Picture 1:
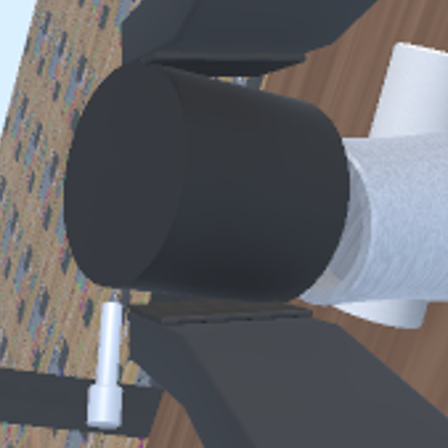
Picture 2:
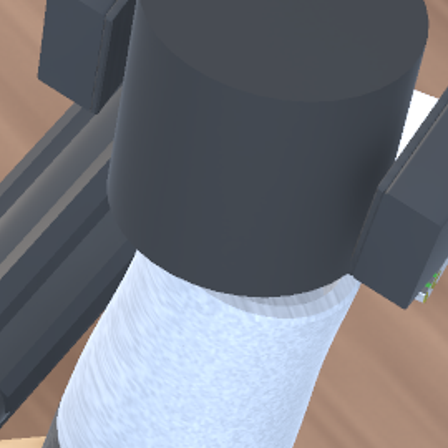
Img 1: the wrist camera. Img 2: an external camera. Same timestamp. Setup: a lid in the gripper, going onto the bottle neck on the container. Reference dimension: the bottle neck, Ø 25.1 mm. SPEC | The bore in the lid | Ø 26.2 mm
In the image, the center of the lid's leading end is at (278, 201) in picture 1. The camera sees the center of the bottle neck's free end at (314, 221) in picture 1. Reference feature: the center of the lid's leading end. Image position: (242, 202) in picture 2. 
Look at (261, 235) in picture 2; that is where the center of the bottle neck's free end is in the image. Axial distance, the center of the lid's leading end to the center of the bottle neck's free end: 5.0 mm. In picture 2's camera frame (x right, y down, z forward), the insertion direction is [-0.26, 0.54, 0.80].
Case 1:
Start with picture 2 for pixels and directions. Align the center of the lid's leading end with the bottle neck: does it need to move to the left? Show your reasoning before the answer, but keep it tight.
Leading end at (242, 202), bottle neck at (261, 235)
Gap along the axis ≈ 5.0 mm
Pushed straight on, it lands at (229, 231)
Its miss has a component of 31.1 px to the left
Scale that way ≈ 8.81 px/mm
Offset = 31.1 / 8.81 = 3.5 mm
Final answer: no

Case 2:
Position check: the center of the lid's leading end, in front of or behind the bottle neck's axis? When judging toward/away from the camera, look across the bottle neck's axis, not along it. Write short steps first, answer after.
Picture 2: leading end at (242, 202), bottle neck at (261, 235)
Picture 1: leading end at (278, 201), bottle neck at (314, 221)
Let g be the gap along the axis, d the offset away from picture 2's camera, and s the offset to the right in picture 2
s ≈ -3.5 mm
In picture 2 it looks 2.5 mm out along the axis: 0.71 g + 0.7 d + 0.01 s = 2.5
In picture 1 it looks 5.1 mm out along the axis: 0.75 g - 0.65 d - 0.1 s = 5.1
Solving: g = 5.0 mm, d = -1.5 mm
Final answer: in front

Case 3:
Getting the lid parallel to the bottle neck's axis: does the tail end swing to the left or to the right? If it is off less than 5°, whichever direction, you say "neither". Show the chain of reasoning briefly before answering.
Leading end at (242, 202)
20 mm back along its center line: (271, 63)
If it were straight, that would be at (297, 77)
The difference has a component of 28.9 px to the left
At about 9.4 px/mm, that's 28.9 / 9.4 = 3.1 mm
Its tail end leans asin(3.1 / 20) = 9° that way, so its leading end points to the right
Final answer: right

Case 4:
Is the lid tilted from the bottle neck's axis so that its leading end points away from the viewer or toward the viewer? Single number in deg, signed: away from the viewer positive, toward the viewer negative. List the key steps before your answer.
If it were straight, the lid would be seen about 46° from end-on
It's seen about 48° from end-on
Its tail end leans 48 - 46 = 2° away from the viewer, so its leading end points toward the viewer
Final answer: -2

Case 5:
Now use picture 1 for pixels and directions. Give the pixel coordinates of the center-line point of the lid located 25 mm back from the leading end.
(138, 176)

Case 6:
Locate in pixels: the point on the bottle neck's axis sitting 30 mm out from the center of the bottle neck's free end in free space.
(145, 229)

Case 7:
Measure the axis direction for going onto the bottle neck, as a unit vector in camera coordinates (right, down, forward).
[0.82, -0.02, 0.57]

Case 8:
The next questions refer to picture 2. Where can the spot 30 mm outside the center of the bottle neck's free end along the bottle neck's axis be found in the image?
(346, 49)

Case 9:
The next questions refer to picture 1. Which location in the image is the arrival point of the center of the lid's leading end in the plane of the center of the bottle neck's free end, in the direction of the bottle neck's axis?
(304, 200)
